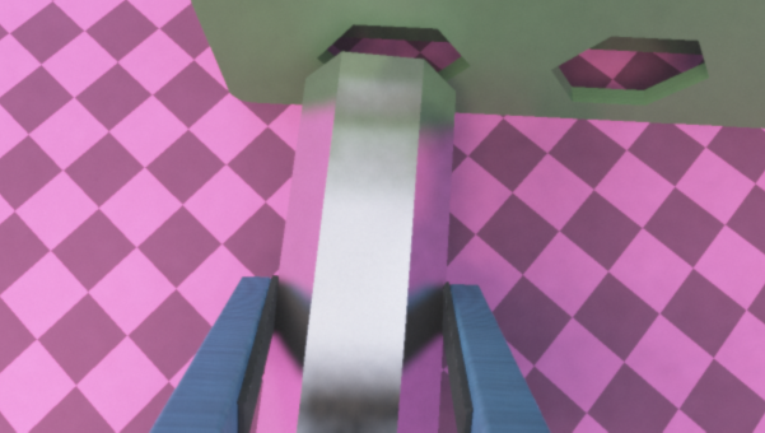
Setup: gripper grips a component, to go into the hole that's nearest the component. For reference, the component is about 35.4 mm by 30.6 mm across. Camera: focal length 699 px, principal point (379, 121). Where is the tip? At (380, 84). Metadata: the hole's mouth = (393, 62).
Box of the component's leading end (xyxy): [310, 52, 452, 112]
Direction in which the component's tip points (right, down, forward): [0.09, -0.93, 0.37]
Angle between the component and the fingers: 51.2 degrees
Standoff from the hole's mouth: 3.7 mm
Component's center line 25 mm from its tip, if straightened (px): (375, 185)
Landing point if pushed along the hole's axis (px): (381, 70)
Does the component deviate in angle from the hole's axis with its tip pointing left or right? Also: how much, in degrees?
2.0 degrees right
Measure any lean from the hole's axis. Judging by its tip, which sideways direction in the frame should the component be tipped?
Left
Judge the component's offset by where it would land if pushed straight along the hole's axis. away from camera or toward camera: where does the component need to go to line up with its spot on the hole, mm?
toward camera, 4.5 mm
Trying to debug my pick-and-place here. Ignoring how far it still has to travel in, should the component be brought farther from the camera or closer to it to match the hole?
Closer
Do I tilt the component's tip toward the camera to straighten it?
No.
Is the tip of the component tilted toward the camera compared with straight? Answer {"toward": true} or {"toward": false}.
{"toward": true}
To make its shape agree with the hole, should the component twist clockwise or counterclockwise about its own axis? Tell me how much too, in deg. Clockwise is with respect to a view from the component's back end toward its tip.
1.5 degrees counterclockwise
